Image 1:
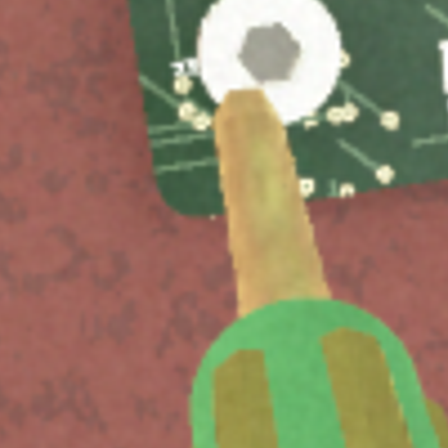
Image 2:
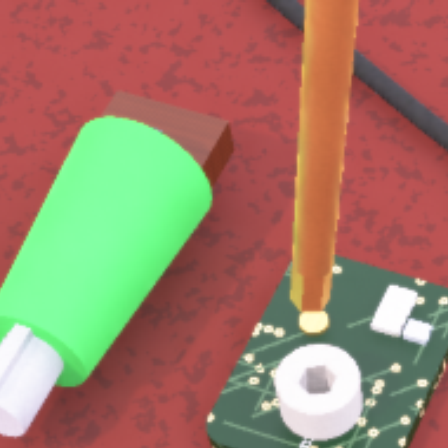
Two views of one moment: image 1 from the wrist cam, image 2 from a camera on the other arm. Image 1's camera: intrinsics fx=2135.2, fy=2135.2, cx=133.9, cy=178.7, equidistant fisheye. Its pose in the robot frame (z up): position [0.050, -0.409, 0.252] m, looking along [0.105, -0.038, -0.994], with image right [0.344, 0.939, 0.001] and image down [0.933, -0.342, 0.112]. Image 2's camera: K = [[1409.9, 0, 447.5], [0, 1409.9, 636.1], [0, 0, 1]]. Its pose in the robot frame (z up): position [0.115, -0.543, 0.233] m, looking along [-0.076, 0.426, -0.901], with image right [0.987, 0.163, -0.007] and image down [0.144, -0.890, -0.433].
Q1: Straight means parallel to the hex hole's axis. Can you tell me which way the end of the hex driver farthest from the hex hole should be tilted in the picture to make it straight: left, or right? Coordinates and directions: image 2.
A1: Left
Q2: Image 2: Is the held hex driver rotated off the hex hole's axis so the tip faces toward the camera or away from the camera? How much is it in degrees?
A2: Away, 6 degrees
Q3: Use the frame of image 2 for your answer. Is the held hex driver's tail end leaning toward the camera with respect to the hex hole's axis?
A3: Yes
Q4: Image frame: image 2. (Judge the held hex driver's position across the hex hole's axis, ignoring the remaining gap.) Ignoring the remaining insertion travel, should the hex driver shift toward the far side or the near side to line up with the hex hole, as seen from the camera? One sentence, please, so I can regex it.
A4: It should shift toward the far side.
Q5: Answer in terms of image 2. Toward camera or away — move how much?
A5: 5.8 mm away from the camera.
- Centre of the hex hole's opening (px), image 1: x=270, y=54
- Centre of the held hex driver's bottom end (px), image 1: x=245, y=115
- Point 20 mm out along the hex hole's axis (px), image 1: x=283, y=65
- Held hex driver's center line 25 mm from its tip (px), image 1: x=261, y=190
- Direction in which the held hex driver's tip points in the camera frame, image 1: [0.00, -0.27, 0.96]
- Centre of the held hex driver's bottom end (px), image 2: x=309, y=299
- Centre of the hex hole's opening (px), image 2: x=317, y=377
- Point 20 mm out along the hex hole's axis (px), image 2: x=306, y=304
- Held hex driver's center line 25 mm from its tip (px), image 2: x=317, y=197
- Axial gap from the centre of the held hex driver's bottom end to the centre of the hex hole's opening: 0.0282 m
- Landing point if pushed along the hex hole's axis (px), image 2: x=325, y=403
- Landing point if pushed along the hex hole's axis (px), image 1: x=231, y=93
